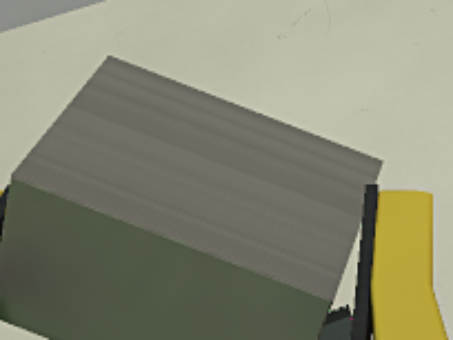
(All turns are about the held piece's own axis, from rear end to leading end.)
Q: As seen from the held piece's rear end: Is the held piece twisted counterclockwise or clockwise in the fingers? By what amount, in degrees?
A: Clockwise, 18.1 degrees
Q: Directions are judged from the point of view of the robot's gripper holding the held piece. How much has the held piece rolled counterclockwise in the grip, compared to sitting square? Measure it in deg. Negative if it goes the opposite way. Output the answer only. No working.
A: -18.1
